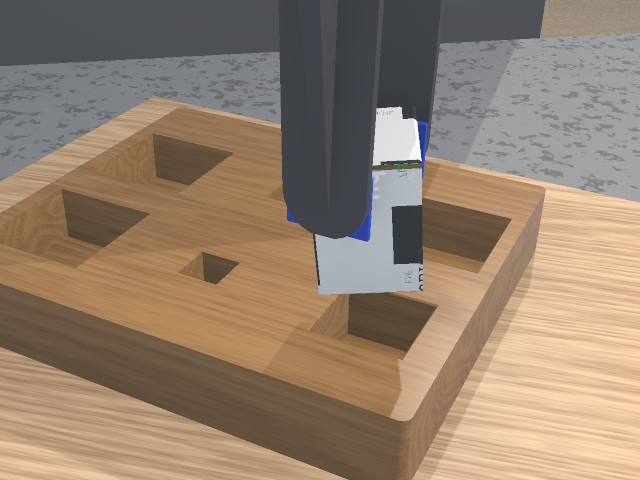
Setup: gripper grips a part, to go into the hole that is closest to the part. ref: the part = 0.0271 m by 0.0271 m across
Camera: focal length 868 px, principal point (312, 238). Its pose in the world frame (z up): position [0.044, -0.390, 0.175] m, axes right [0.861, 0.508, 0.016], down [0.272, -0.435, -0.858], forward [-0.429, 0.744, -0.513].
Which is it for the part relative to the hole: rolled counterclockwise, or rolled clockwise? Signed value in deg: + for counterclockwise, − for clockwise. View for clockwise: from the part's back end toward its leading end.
24
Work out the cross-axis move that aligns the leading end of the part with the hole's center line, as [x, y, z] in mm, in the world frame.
[2.2, -0.1, 0.0]
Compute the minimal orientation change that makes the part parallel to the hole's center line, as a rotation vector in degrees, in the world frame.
[-8, 2, 0]
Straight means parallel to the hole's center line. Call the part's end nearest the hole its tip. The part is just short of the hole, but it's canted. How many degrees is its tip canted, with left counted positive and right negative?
-5°
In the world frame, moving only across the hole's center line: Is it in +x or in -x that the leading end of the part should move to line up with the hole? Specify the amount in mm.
+x, 2.2 mm
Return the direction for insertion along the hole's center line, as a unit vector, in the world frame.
[0.00, 0.00, -1.00]
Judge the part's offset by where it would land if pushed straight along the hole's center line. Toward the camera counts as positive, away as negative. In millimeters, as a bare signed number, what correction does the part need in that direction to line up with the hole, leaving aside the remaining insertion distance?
1.1
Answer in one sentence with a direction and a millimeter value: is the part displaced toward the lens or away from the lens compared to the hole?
It is displaced 1.1 mm away from the lens.
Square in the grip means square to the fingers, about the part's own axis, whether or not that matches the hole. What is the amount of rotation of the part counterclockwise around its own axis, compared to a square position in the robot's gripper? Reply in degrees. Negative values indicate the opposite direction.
24
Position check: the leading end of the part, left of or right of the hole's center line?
left
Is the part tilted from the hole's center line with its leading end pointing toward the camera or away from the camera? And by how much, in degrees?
away, 6 degrees
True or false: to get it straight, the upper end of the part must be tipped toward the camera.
False
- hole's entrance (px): (374, 317)
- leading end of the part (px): (370, 262)
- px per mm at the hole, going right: 3.5
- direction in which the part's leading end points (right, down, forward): [0.08, 0.80, 0.59]
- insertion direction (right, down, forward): [-0.02, 0.86, 0.51]
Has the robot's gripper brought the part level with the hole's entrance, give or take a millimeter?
no
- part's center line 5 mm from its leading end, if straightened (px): (371, 247)
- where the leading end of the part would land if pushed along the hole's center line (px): (367, 314)
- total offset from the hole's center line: 2.2 mm
